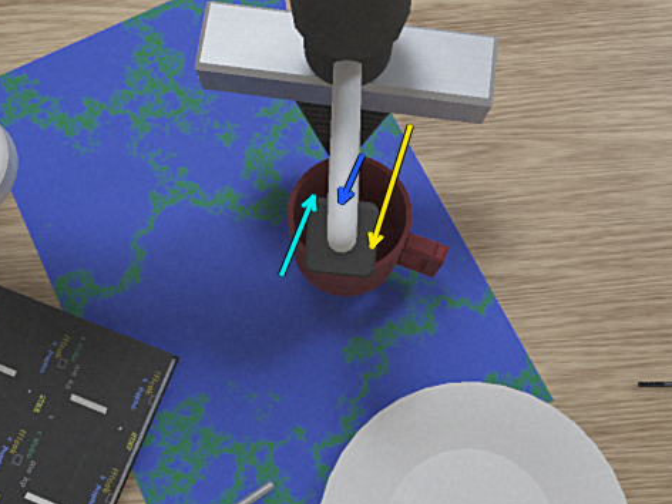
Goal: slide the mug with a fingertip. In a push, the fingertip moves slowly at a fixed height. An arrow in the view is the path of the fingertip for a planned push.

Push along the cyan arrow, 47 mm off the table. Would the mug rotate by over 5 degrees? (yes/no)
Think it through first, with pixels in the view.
The push goes from (281, 274) to (313, 196).
In the view, it goes mostly up.
The center of mass is at (355, 235). Projected to the push's height, it's at (356, 230).
The push's line passes left of the center of mass.
Pushing up, left of the center of mass, turns it clockwise.
Answer: yes
